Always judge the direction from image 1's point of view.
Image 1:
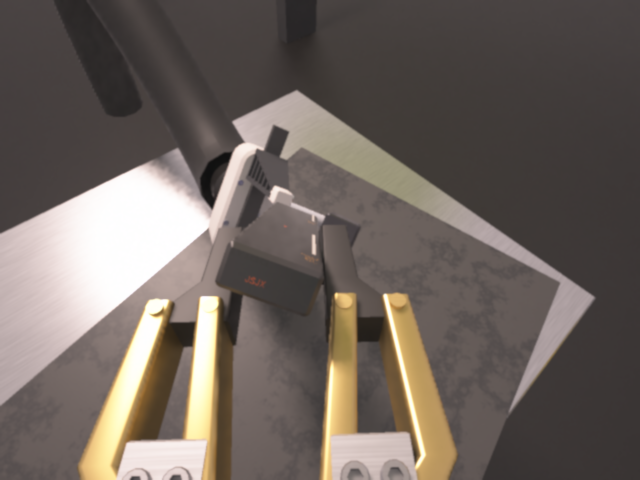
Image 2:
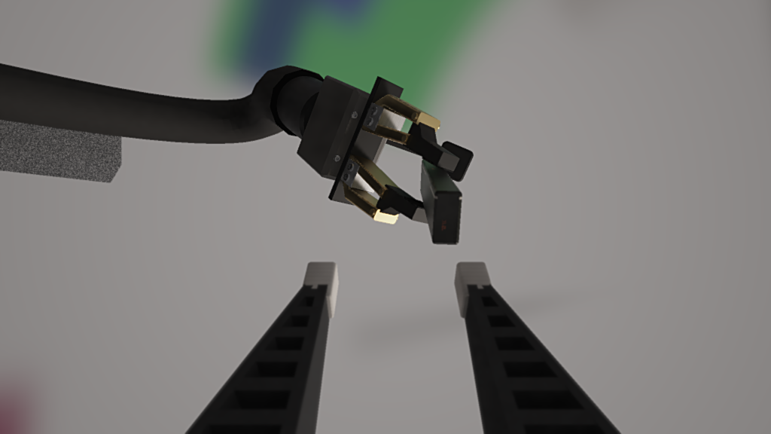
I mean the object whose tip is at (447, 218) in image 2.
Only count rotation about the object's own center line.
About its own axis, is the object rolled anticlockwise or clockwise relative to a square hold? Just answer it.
Clockwise
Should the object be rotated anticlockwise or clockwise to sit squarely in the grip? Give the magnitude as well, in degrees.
Anticlockwise, 22.1 deg
